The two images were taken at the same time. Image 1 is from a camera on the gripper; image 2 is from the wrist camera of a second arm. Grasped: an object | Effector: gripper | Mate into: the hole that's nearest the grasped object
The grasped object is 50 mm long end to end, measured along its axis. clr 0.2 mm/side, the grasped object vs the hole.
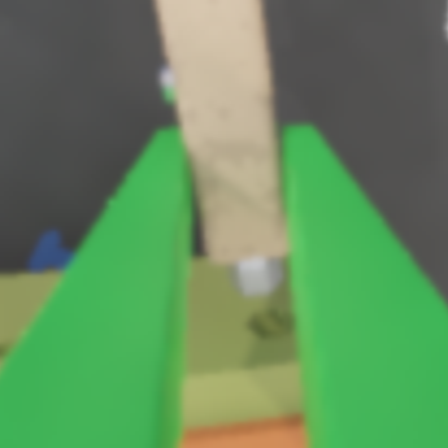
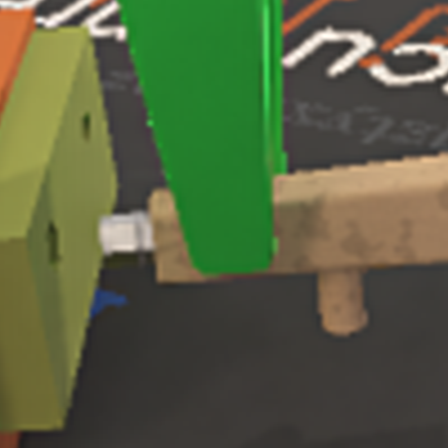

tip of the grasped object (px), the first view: [256, 282]
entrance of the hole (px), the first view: [271, 323]
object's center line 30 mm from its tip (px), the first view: [216, 39]
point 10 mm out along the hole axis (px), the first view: [268, 251]
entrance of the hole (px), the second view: [53, 247]
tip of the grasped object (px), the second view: [103, 243]
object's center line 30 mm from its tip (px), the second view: [372, 215]
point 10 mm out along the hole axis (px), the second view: [142, 240]
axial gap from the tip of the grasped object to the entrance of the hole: 0.54 cm
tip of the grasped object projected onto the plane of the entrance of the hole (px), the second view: [56, 246]
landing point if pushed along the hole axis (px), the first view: [258, 321]
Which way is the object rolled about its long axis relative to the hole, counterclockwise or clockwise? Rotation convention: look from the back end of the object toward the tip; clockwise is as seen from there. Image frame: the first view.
clockwise
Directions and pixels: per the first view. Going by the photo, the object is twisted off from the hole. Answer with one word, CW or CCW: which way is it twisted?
CW
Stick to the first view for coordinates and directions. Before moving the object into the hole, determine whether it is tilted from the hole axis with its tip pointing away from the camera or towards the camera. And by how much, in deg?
towards, 1°
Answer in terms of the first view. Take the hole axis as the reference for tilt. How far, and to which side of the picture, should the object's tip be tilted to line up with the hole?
5° to the left
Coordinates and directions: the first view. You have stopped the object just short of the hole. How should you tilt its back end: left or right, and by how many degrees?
Right, 5°
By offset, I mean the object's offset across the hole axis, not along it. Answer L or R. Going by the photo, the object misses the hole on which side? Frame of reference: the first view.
L
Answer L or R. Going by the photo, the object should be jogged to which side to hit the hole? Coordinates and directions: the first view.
R
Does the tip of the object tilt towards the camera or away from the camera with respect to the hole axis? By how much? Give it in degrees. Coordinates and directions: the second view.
towards, 5°
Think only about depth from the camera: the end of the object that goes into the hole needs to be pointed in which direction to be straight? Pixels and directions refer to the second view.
Away from the camera
